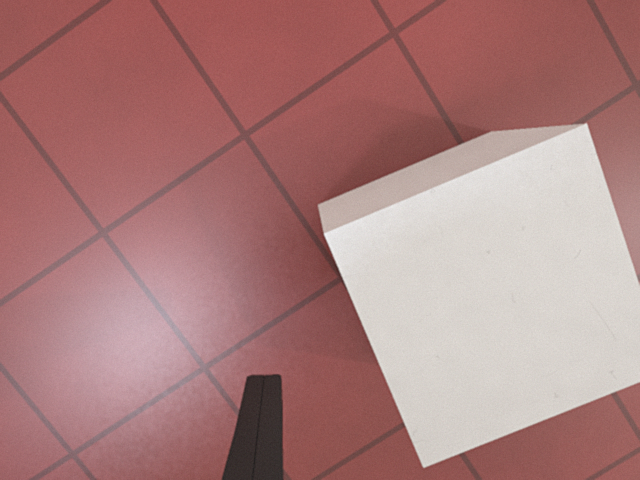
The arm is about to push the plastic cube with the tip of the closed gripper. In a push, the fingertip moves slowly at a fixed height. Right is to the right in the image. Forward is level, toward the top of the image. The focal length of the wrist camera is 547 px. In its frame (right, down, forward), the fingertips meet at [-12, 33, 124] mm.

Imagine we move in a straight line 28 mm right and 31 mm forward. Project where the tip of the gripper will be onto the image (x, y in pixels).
[391, 250]

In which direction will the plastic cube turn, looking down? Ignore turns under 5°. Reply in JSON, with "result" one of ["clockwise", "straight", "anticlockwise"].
{"result": "clockwise"}

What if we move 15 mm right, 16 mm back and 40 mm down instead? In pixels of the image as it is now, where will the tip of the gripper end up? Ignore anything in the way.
[324, 376]
